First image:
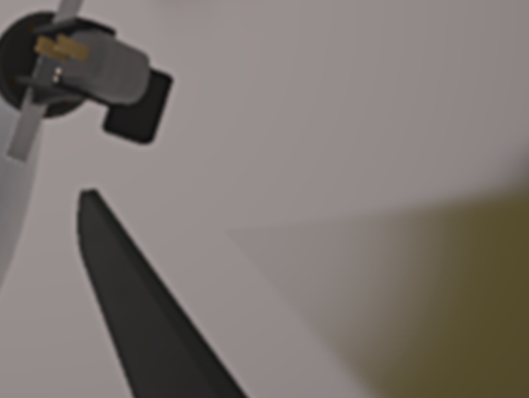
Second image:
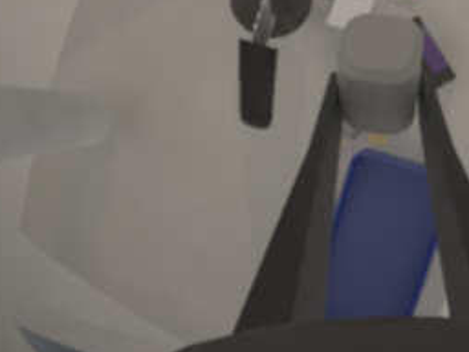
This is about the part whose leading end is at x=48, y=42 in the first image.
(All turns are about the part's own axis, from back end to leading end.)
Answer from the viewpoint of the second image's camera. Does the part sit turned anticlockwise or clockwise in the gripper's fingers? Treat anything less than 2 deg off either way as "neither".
Clockwise

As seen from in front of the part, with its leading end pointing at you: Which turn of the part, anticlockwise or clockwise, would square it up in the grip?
Clockwise

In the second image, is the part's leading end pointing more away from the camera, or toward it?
Away

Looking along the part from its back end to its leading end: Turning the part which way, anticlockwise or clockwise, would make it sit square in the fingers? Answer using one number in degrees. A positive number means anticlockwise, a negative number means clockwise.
10

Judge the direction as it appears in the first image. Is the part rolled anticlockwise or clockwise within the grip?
Anticlockwise
